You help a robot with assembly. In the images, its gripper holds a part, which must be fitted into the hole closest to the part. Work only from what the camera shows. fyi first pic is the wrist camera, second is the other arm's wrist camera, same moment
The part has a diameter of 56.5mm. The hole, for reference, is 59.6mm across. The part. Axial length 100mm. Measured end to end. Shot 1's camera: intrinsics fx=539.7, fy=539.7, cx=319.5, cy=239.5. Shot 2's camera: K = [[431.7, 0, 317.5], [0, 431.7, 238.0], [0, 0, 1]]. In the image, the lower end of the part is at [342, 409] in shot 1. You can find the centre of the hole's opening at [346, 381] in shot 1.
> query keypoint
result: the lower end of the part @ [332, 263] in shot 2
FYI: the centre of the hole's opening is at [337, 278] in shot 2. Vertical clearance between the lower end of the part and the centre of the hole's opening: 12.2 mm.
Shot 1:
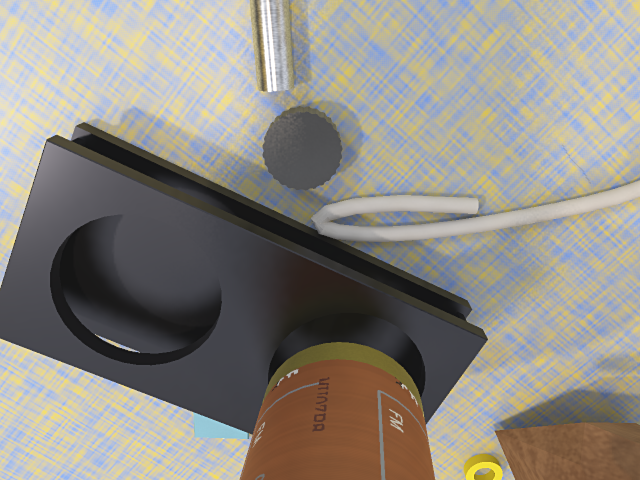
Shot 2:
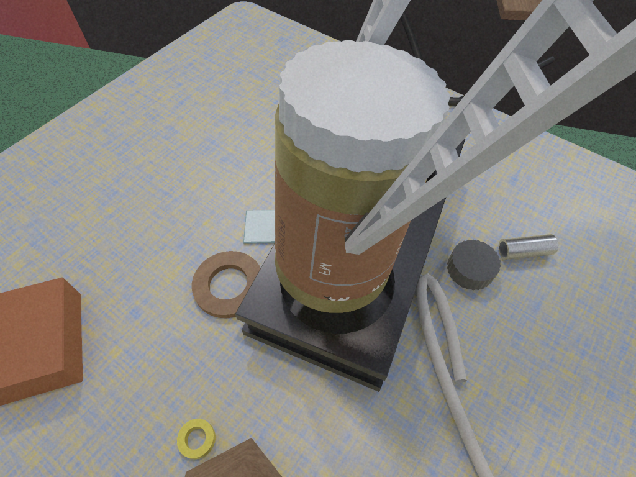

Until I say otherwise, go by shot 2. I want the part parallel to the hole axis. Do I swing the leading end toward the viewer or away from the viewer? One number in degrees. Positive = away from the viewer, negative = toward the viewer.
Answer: 5.3
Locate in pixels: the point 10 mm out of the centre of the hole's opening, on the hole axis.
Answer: [338, 269]
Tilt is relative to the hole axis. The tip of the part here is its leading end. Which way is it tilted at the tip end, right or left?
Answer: left
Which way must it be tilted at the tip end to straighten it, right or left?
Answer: right
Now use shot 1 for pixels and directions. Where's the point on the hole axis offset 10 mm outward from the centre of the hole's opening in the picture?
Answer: [348, 398]
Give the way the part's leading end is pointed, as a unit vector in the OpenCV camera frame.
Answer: [0.07, -0.31, 0.95]
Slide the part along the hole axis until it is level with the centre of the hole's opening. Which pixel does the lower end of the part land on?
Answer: [340, 387]
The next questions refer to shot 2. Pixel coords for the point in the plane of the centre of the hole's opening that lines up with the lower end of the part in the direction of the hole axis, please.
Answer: [331, 275]
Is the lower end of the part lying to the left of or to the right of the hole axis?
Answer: left
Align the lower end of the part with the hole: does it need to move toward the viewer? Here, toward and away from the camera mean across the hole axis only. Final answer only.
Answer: yes
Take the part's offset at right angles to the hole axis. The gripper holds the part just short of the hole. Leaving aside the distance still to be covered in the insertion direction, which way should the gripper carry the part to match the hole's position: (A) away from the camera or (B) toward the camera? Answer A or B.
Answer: B
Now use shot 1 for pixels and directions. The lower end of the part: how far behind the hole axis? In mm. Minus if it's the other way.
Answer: 2.8
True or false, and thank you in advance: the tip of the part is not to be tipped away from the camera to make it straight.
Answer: True
